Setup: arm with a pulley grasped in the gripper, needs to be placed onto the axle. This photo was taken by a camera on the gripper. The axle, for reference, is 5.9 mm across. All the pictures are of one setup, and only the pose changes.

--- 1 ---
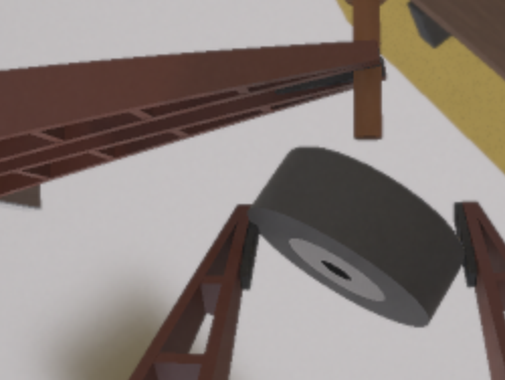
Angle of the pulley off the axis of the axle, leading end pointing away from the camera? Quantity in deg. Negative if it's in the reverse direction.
16
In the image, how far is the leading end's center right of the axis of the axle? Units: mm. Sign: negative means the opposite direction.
1.3
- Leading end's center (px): (375, 208)
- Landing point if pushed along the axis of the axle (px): (374, 139)
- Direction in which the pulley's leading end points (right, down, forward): [0.52, -0.78, 0.35]

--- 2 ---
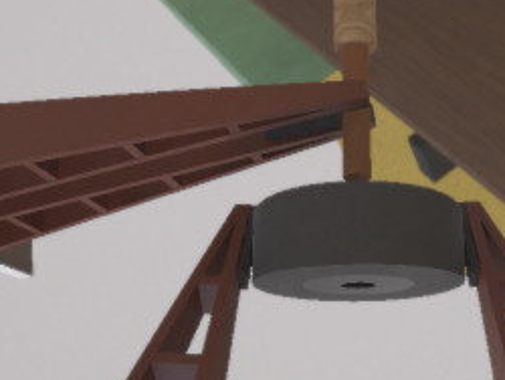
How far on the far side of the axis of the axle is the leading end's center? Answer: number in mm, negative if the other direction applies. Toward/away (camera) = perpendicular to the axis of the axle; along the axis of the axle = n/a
0.0
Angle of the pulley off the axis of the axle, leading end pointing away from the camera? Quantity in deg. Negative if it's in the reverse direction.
0
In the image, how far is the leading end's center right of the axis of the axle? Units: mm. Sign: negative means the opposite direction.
0.0
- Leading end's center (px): (357, 211)
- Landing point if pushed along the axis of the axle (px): (357, 177)
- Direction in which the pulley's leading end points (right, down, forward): [-0.01, -0.94, 0.35]

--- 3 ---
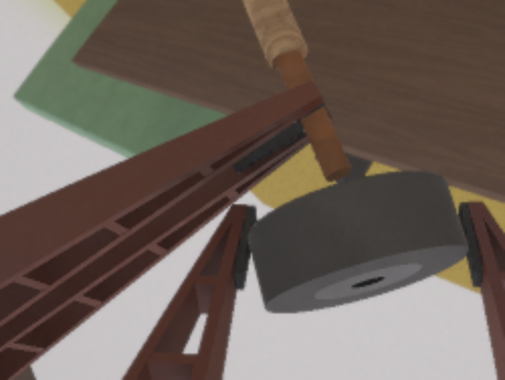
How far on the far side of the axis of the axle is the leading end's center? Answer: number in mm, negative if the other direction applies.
-0.3
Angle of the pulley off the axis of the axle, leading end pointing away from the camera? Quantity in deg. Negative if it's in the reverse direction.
-1
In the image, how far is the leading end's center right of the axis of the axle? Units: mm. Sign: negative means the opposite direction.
-1.3
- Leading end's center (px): (347, 211)
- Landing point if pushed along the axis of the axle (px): (332, 176)
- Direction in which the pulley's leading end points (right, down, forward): [-0.27, -0.90, 0.34]

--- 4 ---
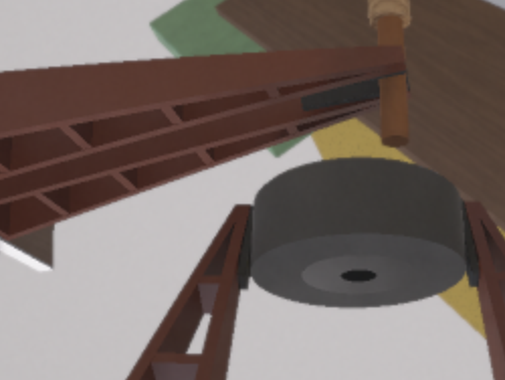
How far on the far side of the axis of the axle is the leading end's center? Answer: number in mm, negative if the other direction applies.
1.8
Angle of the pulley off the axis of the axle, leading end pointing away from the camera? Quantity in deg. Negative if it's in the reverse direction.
5
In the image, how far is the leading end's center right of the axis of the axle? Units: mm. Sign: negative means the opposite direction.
-8.2
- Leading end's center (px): (357, 205)
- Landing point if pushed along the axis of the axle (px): (356, 146)
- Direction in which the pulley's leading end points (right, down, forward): [-0.02, -0.87, 0.49]

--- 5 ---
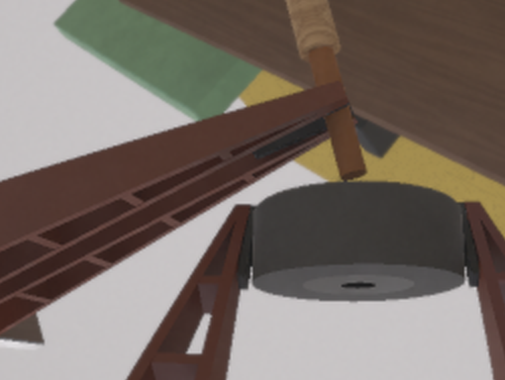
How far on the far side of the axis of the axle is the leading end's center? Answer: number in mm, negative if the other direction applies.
-4.2
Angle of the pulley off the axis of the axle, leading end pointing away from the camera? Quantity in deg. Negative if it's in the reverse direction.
2
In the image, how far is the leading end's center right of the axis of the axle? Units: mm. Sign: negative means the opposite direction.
-1.2
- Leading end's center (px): (357, 211)
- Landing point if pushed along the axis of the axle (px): (346, 171)
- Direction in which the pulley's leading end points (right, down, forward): [-0.01, -0.94, 0.35]

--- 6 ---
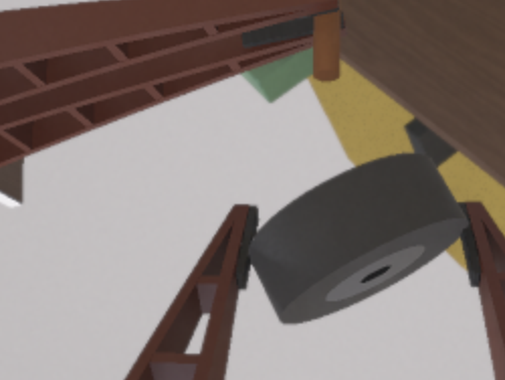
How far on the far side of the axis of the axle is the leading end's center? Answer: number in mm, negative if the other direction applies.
0.0
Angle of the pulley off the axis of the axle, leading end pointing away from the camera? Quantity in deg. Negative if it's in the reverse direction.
3
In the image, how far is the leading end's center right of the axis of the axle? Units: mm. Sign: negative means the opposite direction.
3.0
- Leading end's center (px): (341, 209)
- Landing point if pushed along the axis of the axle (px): (340, 75)
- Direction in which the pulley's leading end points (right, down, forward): [-0.46, -0.82, 0.35]

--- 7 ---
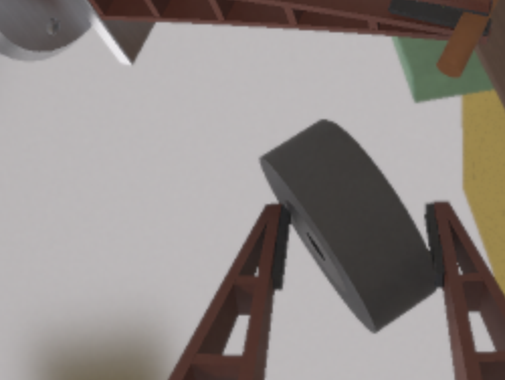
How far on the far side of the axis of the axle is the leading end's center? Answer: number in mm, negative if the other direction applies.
2.1
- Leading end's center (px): (378, 205)
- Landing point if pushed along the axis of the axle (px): (446, 73)
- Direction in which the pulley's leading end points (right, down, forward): [0.83, -0.52, 0.21]

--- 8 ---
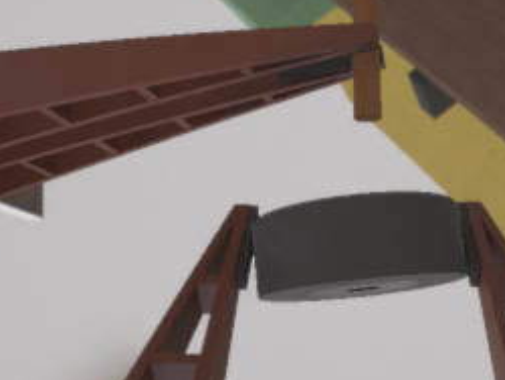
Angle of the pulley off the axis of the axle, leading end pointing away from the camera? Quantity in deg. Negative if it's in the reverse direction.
0
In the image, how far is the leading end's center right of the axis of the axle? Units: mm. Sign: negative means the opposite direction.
-3.0
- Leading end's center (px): (354, 214)
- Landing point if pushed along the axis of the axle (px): (353, 118)
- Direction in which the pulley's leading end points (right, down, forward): [-0.11, -0.96, 0.27]
